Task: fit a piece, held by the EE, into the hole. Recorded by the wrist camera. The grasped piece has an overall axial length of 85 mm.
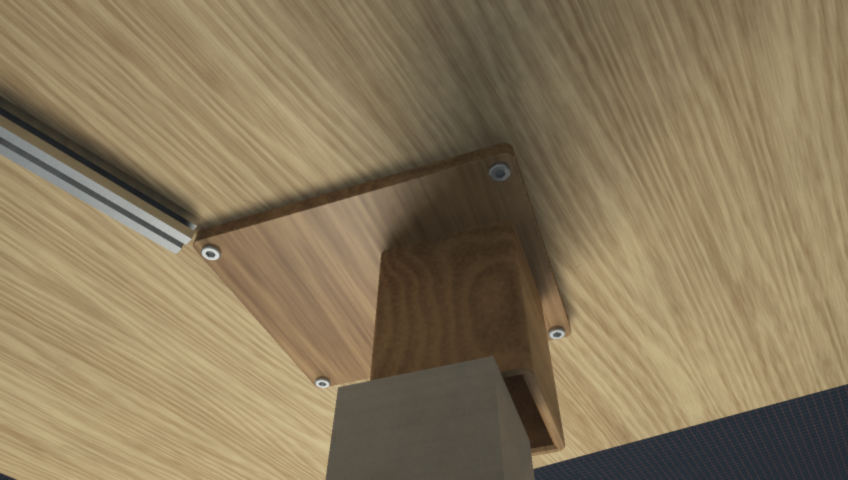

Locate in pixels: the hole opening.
(471, 427)
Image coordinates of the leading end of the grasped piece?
(438, 415)
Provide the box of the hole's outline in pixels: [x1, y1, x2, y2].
[379, 376, 554, 468]
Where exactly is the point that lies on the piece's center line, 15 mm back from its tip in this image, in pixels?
(439, 468)
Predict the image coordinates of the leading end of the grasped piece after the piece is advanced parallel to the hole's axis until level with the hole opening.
(438, 396)
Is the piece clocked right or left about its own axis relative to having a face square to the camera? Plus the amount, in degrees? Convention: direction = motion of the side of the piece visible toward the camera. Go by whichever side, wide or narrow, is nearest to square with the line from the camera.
Left, 18 deg
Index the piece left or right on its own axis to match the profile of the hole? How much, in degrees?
Left, 1 deg
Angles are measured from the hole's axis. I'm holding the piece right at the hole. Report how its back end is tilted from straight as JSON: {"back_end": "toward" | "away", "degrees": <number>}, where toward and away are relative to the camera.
{"back_end": "toward", "degrees": 2}
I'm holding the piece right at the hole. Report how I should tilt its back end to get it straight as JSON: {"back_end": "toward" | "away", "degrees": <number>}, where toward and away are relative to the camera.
{"back_end": "away", "degrees": 2}
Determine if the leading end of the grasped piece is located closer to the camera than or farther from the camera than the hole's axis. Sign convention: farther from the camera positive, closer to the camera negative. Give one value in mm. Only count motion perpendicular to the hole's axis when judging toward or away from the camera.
-16.9
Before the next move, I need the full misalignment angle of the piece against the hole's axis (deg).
2 deg
